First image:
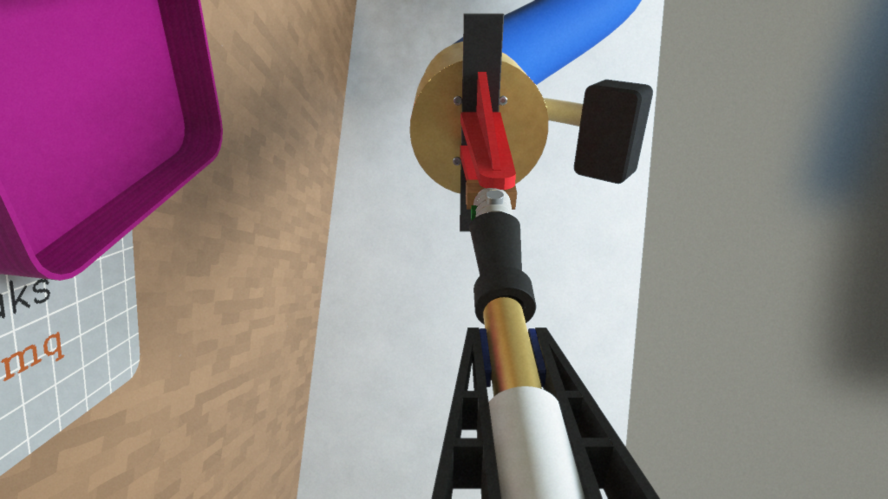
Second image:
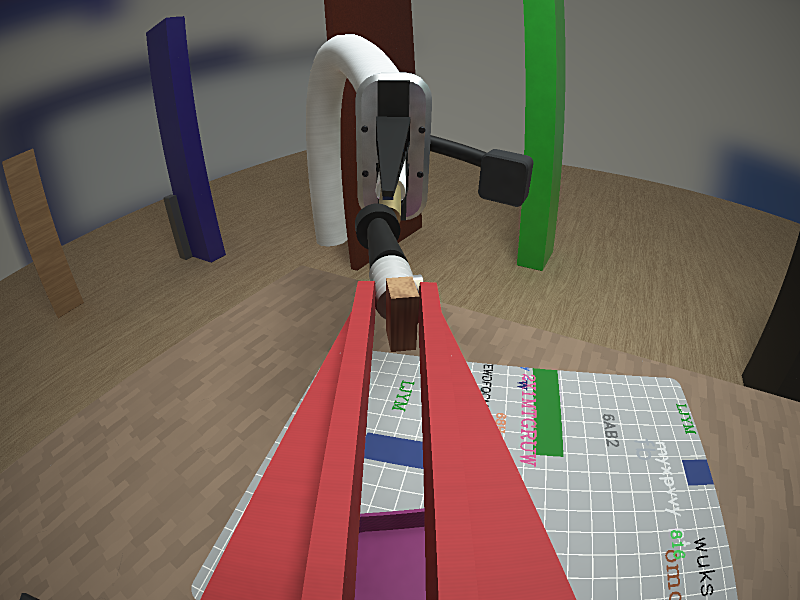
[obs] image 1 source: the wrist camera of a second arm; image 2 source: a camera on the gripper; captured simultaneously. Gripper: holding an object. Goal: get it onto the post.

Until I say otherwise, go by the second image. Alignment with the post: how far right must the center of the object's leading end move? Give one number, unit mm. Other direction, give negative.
5.2
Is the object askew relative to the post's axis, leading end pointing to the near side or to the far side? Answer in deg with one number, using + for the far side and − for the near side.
2
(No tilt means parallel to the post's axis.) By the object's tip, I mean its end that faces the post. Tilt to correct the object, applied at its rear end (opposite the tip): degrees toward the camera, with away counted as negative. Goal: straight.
-2°
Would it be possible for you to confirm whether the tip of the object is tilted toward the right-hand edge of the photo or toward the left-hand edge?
It is tilted toward the left-hand edge.
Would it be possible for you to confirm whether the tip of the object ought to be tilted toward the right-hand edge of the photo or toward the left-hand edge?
It ought to be tilted toward the right-hand edge.
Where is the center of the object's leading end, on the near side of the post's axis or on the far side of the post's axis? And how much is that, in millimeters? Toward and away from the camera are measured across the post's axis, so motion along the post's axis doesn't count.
near side, 1.5 mm
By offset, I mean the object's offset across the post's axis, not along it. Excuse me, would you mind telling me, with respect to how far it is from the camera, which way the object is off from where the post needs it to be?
Too near the camera
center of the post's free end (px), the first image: [503, 313]
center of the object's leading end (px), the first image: [505, 309]
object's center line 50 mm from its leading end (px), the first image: [493, 213]
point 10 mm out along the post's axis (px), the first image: [499, 293]
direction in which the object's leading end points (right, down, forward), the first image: [-0.01, 0.62, -0.79]
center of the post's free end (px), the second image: [388, 218]
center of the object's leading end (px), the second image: [375, 222]
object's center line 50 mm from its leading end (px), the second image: [394, 288]
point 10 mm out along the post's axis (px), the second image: [387, 228]
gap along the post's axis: 9.2 mm
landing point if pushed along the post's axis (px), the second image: [377, 214]
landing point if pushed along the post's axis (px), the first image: [509, 329]
